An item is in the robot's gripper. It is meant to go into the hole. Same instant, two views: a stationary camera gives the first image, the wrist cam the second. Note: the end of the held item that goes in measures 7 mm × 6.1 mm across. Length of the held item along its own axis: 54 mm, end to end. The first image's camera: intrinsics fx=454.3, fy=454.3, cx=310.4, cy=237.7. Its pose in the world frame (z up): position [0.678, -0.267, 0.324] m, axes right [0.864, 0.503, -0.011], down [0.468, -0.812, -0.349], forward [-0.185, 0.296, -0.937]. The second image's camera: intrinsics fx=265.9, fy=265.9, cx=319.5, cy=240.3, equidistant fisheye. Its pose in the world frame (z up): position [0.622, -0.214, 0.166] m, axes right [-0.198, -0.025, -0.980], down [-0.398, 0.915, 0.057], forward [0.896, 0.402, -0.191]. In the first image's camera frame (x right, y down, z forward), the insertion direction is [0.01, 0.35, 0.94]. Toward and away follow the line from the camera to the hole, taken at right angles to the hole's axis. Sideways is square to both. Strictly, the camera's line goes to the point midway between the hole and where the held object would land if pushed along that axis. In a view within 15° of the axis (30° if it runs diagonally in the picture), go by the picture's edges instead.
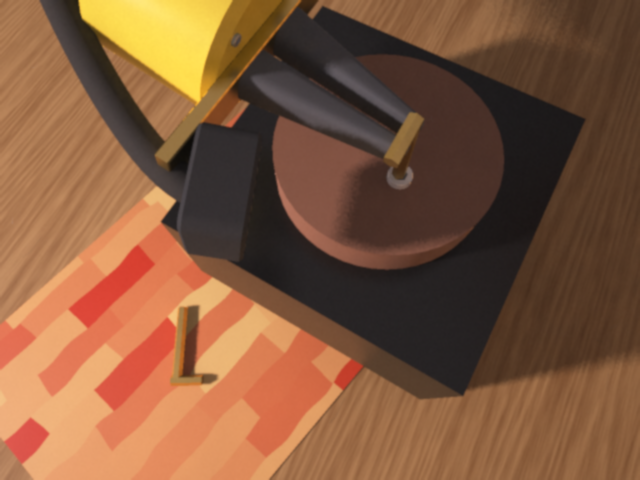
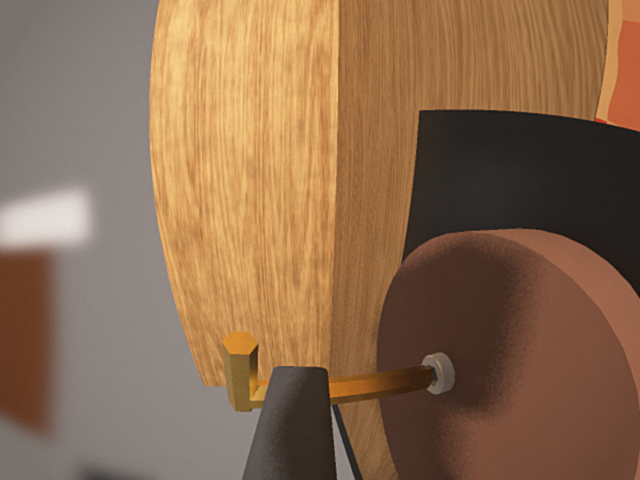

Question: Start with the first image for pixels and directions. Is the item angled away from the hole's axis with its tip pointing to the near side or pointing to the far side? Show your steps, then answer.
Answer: Tip at (398, 173)
50 mm back along its center line: (411, 125)
If it were straight, that would be at (420, 111)
The difference has a component of 14.8 px to the near side
At about 2.18 px/mm, that's 14.8 / 2.18 = 6.8 mm
Its back end leans asin(6.8 / 50) = 8° that way, so its tip points to the far side
Final answer: Far side
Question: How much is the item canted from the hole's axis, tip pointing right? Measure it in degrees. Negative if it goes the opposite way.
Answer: +2
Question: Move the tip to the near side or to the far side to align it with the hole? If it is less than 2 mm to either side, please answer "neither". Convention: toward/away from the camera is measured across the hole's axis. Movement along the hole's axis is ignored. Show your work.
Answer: The first image: tip at (398, 173), hole at (400, 174)
The second image: tip at (427, 376), hole at (431, 375)
Let g be the gap along the axis, d the offset away from the first image's camera, and s the offset to the right in the first image
s ≈ -0.9 mm
In the first image it looks -0.1 mm out along the axis: 0.5 g + 0.87 d = -0.1
In the second image it looks 1.1 mm out along the axis: 0.86 g + 0.39 d + 0.33 s = 1.1
Solving: g = 2.3 mm, d = -1.4 mm
Final answer: neither
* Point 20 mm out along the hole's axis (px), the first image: (408, 153)
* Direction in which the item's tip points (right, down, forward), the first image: [0.09, 0.23, 0.97]
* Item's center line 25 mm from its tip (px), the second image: (345, 389)
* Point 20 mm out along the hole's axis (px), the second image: (368, 392)
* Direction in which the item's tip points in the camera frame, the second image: [0.97, 0.07, 0.25]
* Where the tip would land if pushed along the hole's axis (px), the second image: (433, 374)
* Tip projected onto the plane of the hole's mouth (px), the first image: (397, 175)
